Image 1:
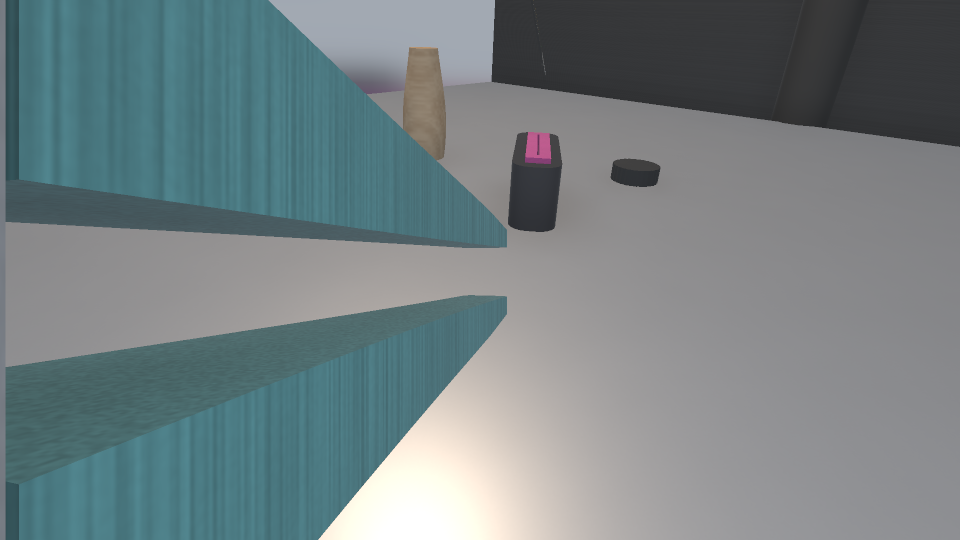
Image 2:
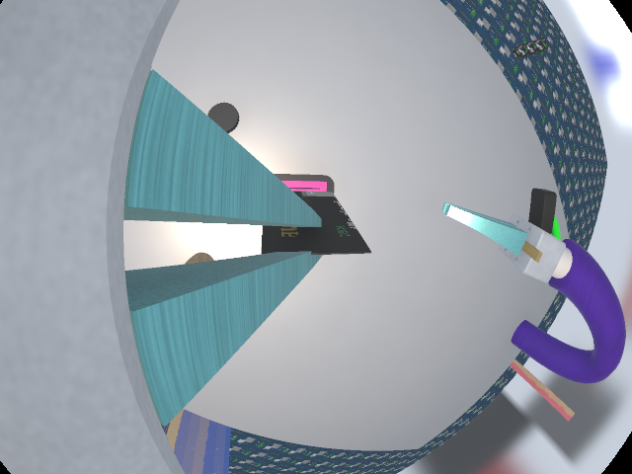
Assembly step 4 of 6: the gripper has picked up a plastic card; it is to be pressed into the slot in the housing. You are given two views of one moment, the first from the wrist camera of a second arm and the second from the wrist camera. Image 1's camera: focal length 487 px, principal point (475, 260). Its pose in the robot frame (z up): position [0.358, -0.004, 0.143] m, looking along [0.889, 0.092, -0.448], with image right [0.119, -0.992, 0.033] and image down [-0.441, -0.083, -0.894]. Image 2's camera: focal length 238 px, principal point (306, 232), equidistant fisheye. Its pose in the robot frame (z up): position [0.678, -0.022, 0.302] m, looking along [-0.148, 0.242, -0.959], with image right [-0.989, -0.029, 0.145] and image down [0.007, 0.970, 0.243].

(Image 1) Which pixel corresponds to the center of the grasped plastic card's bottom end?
(544, 72)
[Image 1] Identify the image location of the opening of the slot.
(538, 143)
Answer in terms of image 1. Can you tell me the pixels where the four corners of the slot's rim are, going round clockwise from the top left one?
(537, 134), (539, 134), (539, 154), (537, 154)
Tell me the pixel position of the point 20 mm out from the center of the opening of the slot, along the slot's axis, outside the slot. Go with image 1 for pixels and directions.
(541, 110)
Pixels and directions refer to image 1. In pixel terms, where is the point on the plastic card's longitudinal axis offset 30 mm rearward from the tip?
(535, 15)
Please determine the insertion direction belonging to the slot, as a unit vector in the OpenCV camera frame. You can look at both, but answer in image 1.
[-0.03, 0.89, 0.45]
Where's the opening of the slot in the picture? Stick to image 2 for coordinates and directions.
(292, 188)
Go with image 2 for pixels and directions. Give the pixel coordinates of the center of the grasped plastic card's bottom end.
(298, 191)
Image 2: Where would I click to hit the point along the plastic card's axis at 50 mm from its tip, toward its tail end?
(308, 219)
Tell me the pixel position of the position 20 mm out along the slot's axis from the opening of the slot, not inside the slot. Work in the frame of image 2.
(294, 189)
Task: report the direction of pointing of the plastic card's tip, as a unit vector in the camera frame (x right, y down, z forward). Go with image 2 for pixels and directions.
[-0.14, -0.49, 0.86]
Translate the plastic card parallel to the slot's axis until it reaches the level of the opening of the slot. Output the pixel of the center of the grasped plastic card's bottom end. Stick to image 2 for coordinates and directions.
(293, 188)
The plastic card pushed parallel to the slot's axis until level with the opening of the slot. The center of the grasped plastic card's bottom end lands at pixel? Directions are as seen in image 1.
(538, 144)
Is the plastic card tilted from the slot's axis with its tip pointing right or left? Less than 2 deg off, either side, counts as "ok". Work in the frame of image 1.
right
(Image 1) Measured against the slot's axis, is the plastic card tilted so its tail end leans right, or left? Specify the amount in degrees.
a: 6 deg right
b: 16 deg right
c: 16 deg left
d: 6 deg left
c
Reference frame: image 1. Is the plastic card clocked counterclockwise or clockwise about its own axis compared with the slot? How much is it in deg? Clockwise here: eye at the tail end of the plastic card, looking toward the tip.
0 deg
